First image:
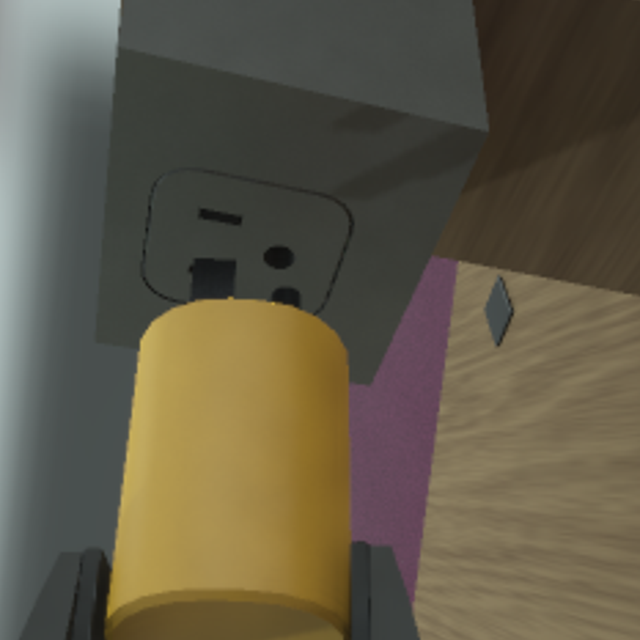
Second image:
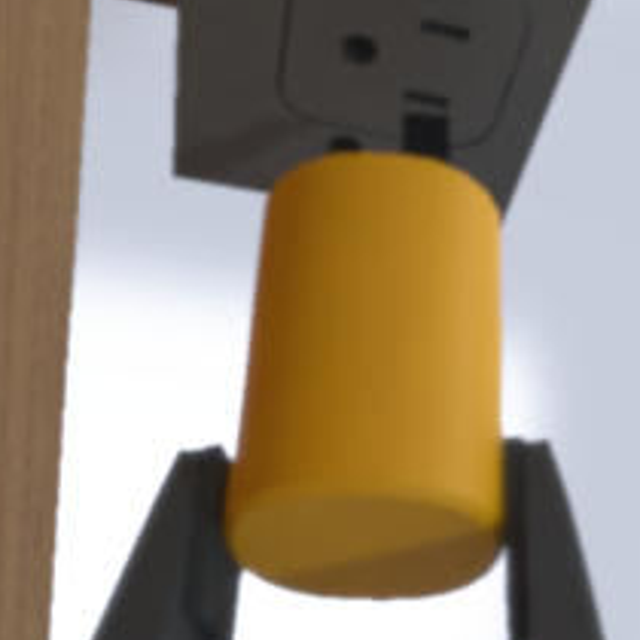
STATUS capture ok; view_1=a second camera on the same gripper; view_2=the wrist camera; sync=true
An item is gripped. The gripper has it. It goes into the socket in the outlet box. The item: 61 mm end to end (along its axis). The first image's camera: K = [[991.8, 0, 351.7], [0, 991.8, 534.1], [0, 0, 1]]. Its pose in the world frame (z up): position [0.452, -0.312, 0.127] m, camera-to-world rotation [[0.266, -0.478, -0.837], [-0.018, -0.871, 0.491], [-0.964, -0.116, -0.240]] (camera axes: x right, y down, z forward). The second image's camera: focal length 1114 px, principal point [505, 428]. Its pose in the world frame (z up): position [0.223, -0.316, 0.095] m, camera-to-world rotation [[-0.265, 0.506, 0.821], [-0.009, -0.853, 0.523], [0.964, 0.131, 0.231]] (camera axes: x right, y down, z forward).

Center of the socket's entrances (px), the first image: [244, 251]
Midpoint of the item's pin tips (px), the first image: [248, 292]
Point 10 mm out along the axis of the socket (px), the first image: [242, 296]
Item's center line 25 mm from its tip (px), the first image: [242, 420]
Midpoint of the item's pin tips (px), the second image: [387, 147]
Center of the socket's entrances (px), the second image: [400, 58]
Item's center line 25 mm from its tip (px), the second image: [380, 291]
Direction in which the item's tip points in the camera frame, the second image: [-0.01, -0.86, 0.51]
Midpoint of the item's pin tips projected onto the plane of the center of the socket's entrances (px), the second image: [392, 81]
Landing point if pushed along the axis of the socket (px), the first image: [251, 232]
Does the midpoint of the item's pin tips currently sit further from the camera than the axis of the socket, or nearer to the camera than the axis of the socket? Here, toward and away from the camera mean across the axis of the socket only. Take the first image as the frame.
Nearer
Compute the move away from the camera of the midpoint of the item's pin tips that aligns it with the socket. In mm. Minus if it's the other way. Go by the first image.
4.3
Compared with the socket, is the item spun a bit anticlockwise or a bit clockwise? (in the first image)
anticlockwise
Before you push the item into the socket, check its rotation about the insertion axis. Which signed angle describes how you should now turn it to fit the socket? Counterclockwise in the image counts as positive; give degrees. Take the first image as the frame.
-10°
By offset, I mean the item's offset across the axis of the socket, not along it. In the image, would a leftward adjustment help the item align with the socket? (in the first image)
Yes
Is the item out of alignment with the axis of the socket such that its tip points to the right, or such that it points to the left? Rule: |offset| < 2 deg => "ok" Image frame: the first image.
ok
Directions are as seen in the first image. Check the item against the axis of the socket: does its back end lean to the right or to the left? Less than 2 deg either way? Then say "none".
none
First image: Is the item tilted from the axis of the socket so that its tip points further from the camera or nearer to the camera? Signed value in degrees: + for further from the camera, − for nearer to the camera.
1
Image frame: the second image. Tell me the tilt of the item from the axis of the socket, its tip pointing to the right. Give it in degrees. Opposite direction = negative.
0
